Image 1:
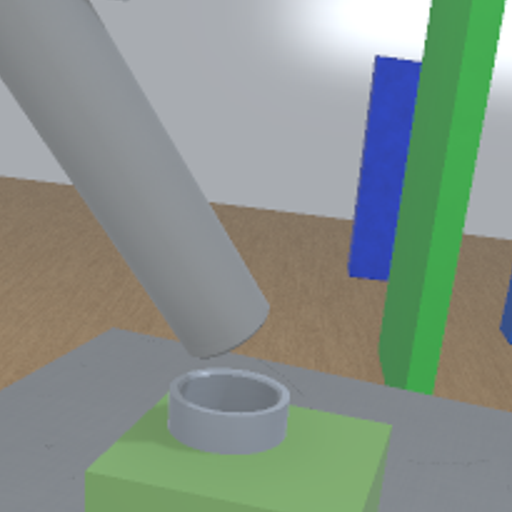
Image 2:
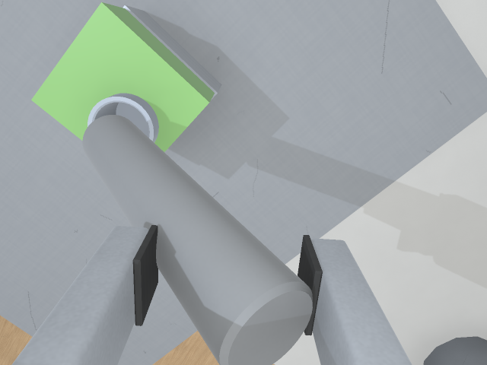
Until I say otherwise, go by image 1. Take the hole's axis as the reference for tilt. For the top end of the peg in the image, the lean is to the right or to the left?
left
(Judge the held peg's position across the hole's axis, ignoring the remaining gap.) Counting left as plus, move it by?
-1.3 mm
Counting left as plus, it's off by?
1.3 mm
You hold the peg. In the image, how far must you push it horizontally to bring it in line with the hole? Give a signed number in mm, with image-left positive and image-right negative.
-1.3 mm
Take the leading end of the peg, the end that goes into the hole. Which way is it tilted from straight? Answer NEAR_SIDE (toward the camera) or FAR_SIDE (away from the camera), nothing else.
FAR_SIDE
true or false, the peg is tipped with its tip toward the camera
false
